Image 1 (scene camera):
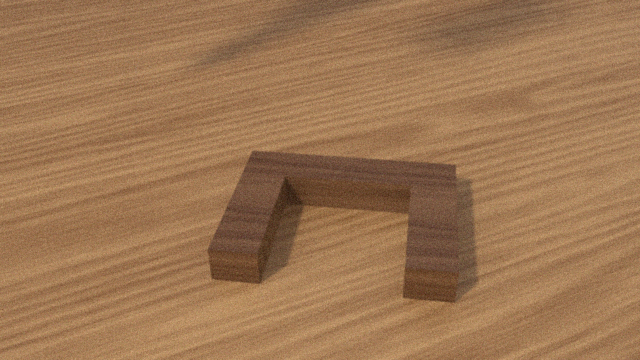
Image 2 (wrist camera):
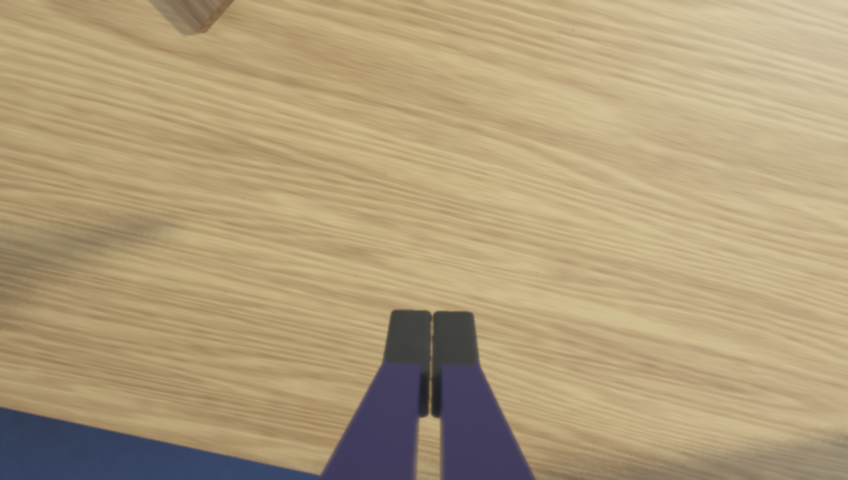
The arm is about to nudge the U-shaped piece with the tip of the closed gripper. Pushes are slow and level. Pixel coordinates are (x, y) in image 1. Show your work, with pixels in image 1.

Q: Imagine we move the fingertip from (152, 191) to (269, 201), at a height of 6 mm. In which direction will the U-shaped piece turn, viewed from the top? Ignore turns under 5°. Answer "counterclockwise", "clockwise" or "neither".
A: Center of mass: (344, 207)
The line of the push goes through the center of mass.
That leaves almost no lever to turn it.
Answer: neither
